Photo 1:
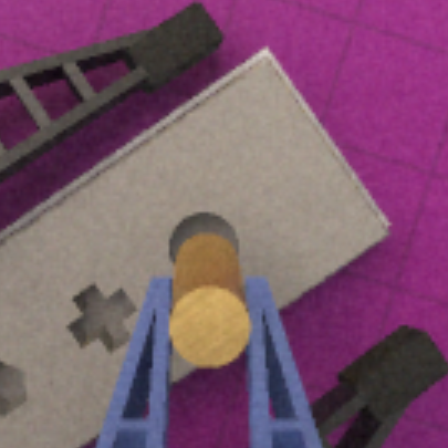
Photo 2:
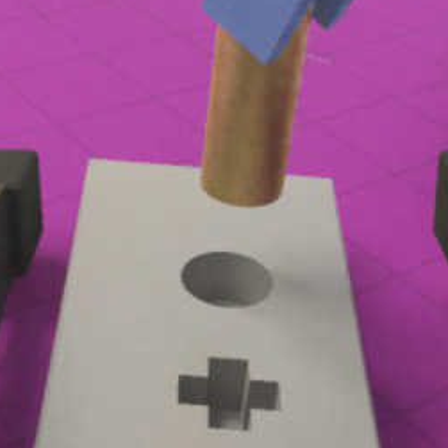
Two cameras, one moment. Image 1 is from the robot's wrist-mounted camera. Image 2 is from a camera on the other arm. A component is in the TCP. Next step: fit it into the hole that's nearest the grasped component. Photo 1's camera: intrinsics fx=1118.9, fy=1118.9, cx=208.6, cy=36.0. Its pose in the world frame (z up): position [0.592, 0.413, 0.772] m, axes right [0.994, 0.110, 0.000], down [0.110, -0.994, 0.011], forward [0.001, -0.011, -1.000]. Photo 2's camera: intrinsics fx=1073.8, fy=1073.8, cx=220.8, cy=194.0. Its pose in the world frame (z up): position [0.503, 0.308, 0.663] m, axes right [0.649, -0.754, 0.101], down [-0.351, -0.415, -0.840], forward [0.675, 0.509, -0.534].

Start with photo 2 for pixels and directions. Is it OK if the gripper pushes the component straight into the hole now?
Yes. It's lined up and straight, so push it straight in.
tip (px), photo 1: (207, 265)
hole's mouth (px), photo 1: (203, 247)
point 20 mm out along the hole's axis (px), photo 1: (203, 273)
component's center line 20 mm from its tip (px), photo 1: (208, 295)
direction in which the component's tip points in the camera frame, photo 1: [-0.01, -0.01, 1.00]
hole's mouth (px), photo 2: (227, 278)
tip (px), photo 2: (241, 184)
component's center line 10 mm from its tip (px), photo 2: (251, 113)
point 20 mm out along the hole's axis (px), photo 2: (244, 147)
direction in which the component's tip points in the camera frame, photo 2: [-0.11, 0.84, 0.53]
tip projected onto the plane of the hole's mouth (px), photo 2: (229, 276)
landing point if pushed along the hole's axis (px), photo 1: (207, 247)
